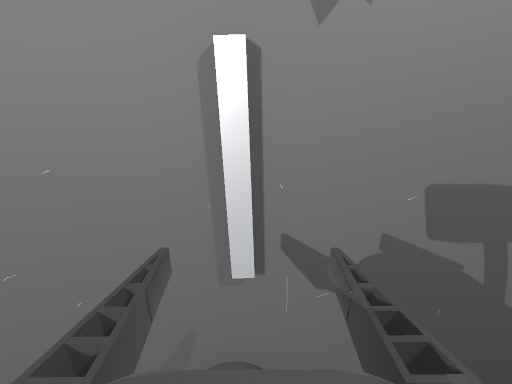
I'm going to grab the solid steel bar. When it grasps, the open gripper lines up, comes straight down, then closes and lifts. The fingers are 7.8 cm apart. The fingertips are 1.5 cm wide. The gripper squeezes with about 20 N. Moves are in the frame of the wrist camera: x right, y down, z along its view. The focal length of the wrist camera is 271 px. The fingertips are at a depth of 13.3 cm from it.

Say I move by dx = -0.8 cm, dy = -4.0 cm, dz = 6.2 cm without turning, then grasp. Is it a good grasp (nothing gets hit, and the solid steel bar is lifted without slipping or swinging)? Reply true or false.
false
